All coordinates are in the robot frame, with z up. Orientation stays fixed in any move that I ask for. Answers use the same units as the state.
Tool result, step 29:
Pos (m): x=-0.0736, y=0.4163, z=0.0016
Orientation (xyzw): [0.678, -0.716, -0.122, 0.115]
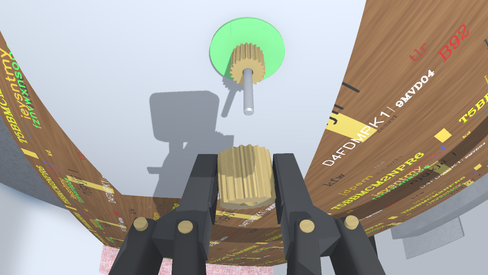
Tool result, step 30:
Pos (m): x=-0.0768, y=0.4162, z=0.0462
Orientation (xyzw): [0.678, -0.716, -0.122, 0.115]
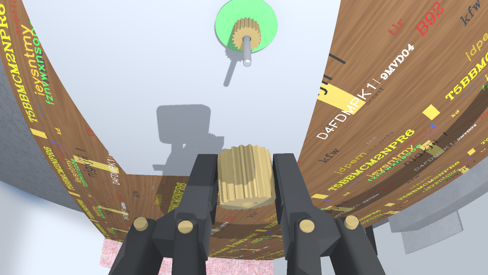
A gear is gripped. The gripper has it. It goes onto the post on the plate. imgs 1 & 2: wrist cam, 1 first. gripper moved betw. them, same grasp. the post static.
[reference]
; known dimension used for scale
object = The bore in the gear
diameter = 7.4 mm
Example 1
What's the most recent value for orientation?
[0.678, -0.716, -0.122, 0.115]
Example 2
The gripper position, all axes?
x=-0.0768, y=0.4162, z=0.0462
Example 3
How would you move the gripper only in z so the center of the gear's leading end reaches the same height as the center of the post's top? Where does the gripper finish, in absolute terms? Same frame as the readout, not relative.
x=-0.0768, y=0.4162, z=-0.0300
